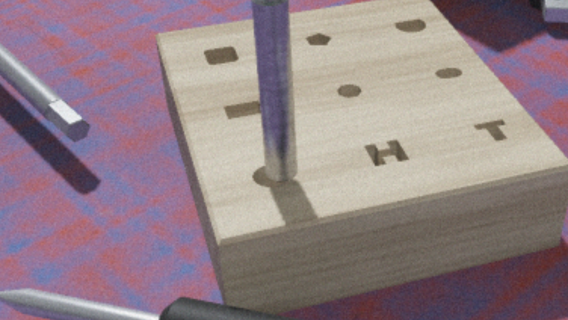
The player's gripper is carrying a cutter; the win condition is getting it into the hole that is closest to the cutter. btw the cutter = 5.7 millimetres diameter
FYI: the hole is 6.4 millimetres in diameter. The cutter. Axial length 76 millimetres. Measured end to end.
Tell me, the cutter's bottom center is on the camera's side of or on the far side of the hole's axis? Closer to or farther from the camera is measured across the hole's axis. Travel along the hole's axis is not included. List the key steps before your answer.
Bottom at (281, 173), hole at (270, 175)
Gap along the axis ≈ 1.7 mm
Pushed straight in, it lands at (282, 181)
Its miss has a component of 6.4 px towards the camera
Scale that way ≈ 3.5 px/mm
Offset = 6.4 / 3.5 = 1.8 mm
So: camera's side
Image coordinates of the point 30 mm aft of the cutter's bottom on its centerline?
(271, 18)
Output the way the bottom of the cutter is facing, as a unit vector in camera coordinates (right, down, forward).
[0.00, 0.77, 0.64]
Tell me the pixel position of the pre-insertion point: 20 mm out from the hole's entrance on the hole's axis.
(262, 79)
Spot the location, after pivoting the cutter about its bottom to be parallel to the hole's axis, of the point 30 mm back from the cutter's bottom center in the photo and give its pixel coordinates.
(271, 19)
